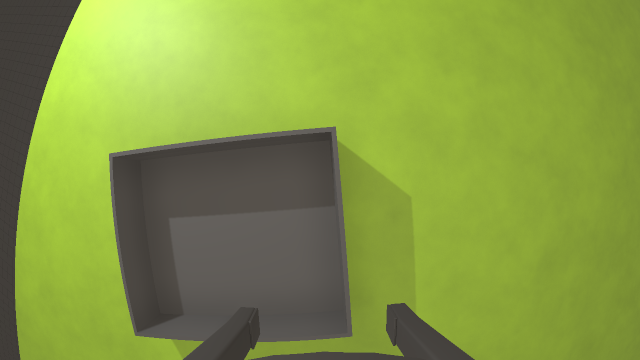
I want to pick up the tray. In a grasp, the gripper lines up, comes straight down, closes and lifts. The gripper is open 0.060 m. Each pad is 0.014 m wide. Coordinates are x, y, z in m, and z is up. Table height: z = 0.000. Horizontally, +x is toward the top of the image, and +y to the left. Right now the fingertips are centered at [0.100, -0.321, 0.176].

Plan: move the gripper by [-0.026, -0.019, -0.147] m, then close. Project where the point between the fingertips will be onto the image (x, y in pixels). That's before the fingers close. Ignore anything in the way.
[341, 280]

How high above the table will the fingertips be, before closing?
0.028 m

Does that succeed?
Yes
